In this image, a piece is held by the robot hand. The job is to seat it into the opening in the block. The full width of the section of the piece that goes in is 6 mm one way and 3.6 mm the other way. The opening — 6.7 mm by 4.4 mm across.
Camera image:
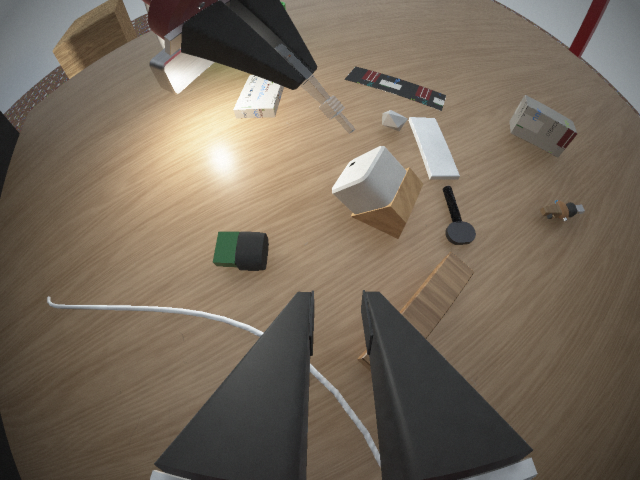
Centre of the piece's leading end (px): (352, 131)
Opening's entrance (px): (352, 164)
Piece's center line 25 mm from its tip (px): (328, 103)
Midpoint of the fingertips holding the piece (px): (306, 79)
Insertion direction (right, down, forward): [0.71, 0.59, 0.38]
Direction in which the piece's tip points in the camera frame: [0.66, 0.63, 0.41]
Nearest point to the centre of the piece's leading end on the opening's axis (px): (334, 146)
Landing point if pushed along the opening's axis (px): (370, 150)
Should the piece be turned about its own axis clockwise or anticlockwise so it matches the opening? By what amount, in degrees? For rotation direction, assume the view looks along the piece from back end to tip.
Can't tell exactly from this view: probably between 11 deg clockwise and 43 deg anticlockwise. I'd look again from closer, or from another side.
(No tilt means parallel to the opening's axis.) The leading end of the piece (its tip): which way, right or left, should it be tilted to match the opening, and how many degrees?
Right, 4°
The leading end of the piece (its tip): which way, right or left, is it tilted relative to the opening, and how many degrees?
Left, 4°
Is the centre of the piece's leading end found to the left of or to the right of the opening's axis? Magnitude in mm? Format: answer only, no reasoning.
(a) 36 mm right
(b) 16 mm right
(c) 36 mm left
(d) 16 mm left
b
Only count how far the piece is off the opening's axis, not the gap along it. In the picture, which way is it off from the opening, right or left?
right
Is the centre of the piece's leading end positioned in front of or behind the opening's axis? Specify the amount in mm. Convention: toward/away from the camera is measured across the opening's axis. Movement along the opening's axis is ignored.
Can't tell exactly from this view: somewhere between 8 mm in front and 3 mm behind. I'd look again from closer, or from another side.
